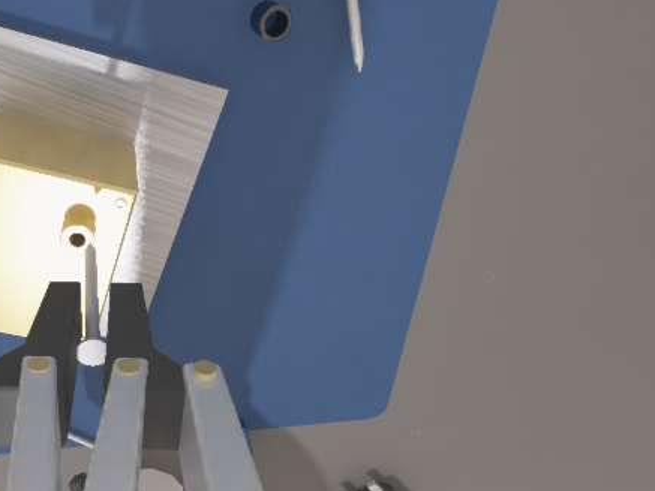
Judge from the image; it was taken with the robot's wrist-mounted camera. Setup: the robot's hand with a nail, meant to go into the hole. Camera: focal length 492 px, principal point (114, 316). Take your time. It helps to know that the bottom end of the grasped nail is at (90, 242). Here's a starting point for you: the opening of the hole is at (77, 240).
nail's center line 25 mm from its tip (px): (91, 283)
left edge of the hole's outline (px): (69, 239)
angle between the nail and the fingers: 6.3°
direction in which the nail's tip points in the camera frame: [-0.05, -0.62, 0.78]
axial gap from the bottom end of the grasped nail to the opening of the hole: 8.9 mm
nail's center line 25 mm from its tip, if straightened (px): (86, 283)
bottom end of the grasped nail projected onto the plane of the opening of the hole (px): (91, 230)
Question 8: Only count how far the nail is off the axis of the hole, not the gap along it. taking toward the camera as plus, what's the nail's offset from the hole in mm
+4.7 mm
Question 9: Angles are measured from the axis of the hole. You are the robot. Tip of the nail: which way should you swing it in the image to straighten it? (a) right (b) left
a
